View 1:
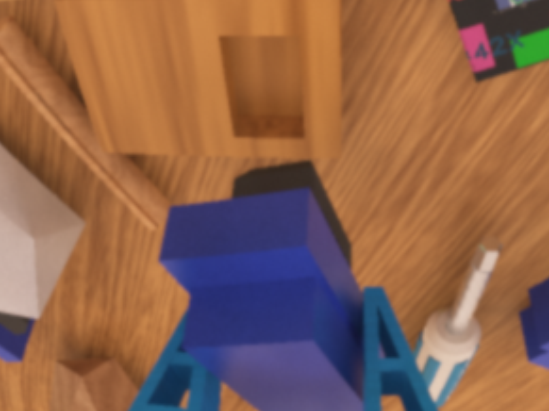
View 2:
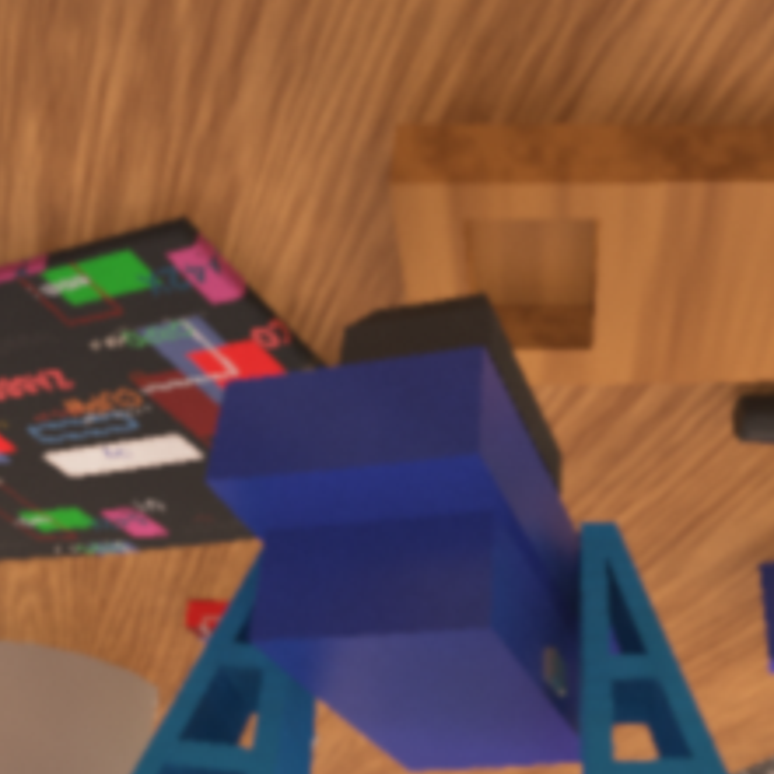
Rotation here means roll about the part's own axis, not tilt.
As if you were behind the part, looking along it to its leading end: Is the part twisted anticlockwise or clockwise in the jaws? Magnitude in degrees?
anticlockwise, 14.6°
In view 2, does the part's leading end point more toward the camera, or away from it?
away
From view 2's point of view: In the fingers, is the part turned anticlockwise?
yes
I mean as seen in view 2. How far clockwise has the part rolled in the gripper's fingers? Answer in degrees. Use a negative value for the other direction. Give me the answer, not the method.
-14.6
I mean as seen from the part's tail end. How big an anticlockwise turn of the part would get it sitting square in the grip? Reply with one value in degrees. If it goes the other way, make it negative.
-14.6
